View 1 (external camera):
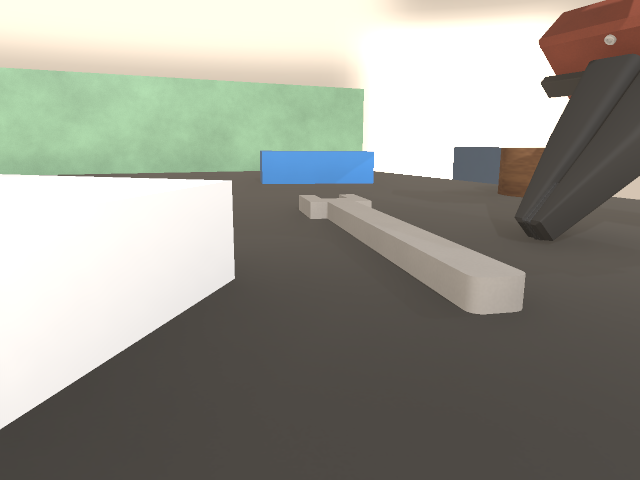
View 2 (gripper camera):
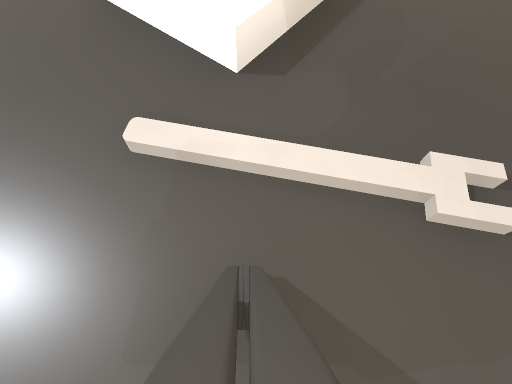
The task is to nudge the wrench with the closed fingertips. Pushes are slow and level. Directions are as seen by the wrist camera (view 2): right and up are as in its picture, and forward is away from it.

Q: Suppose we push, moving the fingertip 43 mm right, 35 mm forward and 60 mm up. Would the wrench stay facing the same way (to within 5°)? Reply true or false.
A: false
